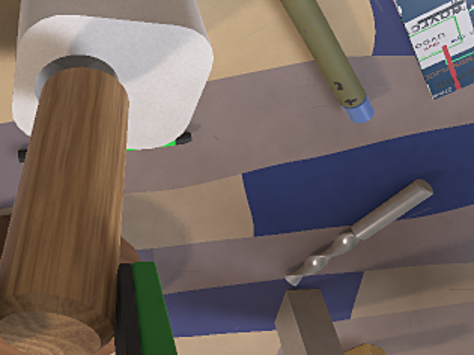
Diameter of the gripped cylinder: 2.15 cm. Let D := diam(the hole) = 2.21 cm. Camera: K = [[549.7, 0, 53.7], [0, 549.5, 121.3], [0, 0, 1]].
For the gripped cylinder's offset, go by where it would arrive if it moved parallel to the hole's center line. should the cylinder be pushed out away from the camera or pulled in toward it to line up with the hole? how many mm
pushed out away from the camera, 3.9 mm

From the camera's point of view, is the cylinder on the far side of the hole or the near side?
The near side

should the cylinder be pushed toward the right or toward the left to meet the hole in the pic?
toward the left

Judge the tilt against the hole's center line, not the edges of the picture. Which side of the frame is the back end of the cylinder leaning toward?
Left

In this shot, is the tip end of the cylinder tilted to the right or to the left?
It's tilted to the right.
